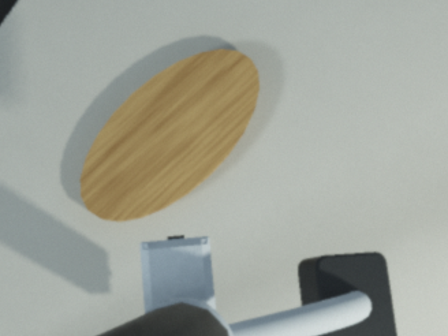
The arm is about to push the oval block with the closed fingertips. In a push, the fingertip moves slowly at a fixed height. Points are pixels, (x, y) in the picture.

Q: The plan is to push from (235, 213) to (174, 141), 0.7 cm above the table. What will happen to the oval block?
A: It slides along with almost no turn.
